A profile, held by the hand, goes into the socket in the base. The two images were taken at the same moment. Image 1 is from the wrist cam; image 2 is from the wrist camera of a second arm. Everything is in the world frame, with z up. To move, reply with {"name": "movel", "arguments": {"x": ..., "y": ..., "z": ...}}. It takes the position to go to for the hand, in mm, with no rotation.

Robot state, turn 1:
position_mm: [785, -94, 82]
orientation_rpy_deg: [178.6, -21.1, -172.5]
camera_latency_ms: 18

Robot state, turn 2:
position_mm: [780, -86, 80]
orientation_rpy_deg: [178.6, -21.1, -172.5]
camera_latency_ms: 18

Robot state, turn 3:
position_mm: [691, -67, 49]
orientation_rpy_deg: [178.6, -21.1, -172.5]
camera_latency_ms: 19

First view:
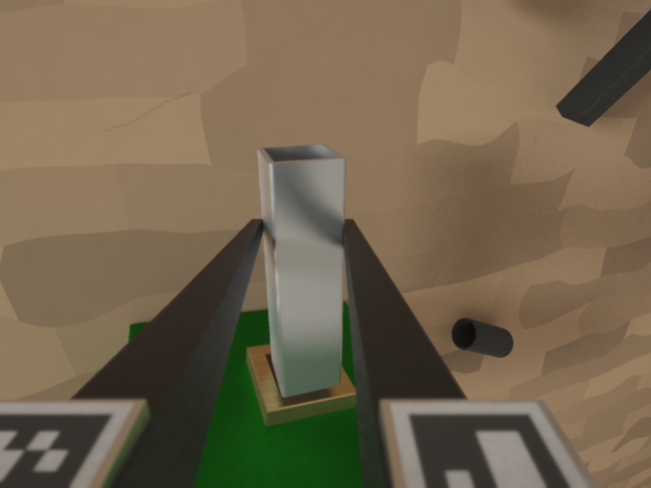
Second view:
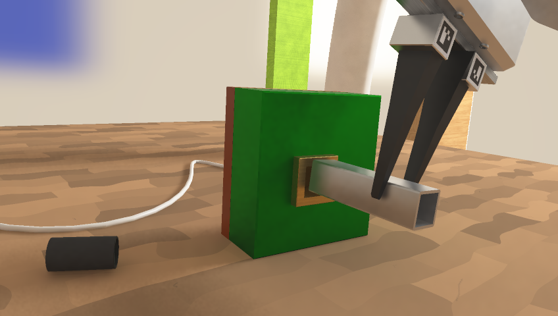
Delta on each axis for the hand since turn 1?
[-94, 27, -33]

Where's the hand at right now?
[691, -67, 49]

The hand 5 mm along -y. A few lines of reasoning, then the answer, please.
Now at [691, -67, 49]
Move by [0, -5, 0]
x: 691 + 0 = 691
y: -67 - 5 = -72
z: 49 + 0 = 49
Final answer: {"name": "movel", "arguments": {"x": 691, "y": -72, "z": 49}}

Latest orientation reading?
[178.6, -21.1, -172.5]
